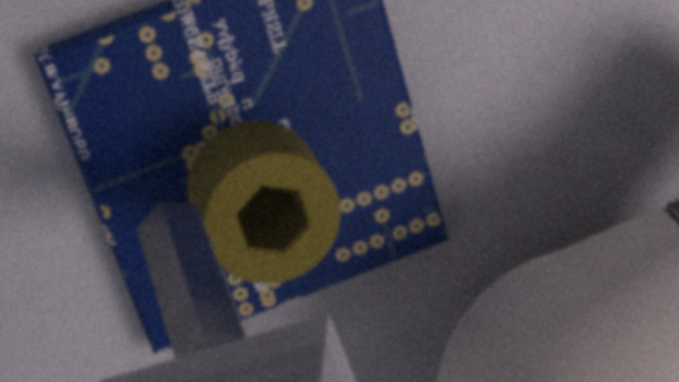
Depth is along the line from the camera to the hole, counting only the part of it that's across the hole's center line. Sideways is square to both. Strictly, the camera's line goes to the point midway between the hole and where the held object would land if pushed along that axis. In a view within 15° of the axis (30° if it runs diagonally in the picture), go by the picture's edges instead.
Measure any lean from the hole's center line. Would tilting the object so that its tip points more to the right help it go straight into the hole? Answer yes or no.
no

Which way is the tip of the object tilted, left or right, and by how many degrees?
Right, 2 degrees

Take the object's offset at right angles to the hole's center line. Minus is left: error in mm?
-9 mm

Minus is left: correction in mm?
9 mm

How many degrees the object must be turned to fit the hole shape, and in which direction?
3° clockwise
